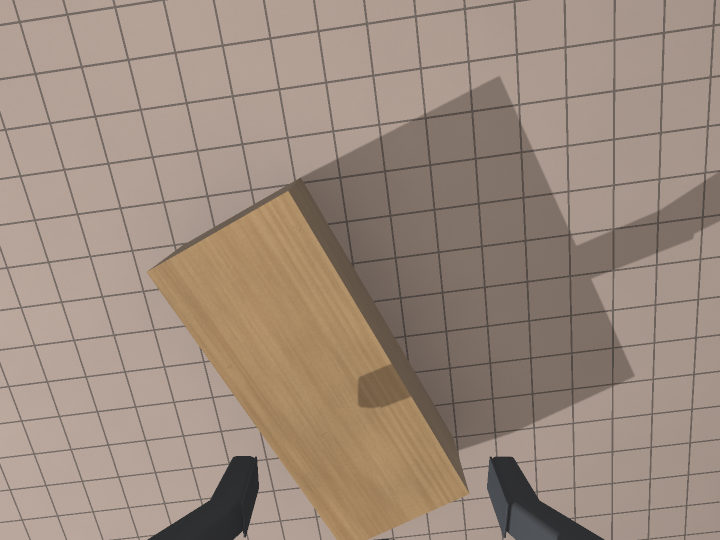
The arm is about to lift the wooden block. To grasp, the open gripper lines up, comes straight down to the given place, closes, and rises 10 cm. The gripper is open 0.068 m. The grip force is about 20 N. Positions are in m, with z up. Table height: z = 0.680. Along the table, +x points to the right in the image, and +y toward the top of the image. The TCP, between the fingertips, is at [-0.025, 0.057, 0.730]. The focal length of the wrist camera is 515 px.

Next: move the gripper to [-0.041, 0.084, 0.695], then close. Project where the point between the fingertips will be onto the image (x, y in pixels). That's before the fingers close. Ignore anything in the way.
[325, 338]

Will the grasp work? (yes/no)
no

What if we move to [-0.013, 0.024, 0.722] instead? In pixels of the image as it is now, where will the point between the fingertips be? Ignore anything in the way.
[407, 538]

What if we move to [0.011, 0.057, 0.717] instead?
[483, 445]
